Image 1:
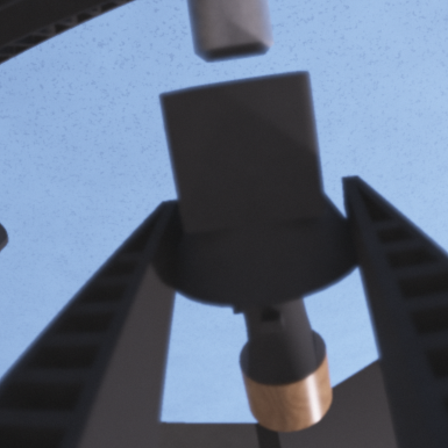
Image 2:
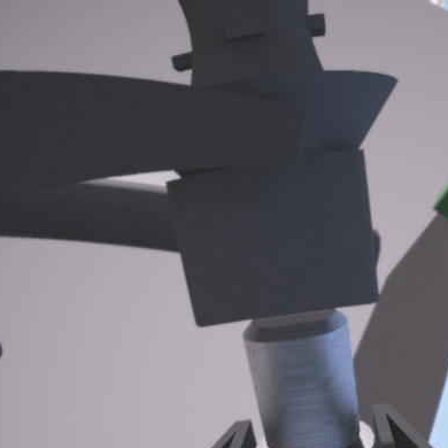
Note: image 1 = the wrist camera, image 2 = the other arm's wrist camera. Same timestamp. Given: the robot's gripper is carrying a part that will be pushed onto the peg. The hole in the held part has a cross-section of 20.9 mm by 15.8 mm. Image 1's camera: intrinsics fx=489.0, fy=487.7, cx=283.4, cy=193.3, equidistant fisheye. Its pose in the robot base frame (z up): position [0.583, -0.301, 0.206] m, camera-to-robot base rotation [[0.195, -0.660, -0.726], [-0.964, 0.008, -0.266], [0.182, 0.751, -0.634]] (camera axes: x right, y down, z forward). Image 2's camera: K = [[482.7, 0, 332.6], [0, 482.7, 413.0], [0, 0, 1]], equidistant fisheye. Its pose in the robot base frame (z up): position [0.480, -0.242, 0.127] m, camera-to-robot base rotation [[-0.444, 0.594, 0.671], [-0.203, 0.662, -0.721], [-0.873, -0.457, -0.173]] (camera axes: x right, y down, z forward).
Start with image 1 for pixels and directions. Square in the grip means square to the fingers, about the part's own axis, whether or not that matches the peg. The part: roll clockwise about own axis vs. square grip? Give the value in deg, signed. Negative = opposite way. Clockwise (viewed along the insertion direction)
0

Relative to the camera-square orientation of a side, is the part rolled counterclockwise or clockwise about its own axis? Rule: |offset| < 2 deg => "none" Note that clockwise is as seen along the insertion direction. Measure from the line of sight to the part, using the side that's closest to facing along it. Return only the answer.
counterclockwise

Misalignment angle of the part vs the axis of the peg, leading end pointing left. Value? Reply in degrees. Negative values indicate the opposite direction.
0
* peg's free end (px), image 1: (236,58)
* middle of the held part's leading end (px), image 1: (239,79)
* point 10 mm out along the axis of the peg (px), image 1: (243,108)
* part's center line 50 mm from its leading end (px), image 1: (275,312)
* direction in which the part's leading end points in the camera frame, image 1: [-0.13, -0.96, -0.25]
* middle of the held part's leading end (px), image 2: (289,294)
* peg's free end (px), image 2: (293,315)
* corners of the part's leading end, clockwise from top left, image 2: (222,288), (366,268), (380,303), (193,329)
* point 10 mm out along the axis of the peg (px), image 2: (284,264)
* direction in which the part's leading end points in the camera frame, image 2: [0.12, 0.86, 0.49]
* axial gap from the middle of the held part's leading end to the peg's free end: 4.2 mm
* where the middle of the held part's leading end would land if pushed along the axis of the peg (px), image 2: (293,315)
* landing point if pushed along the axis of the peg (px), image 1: (236,58)
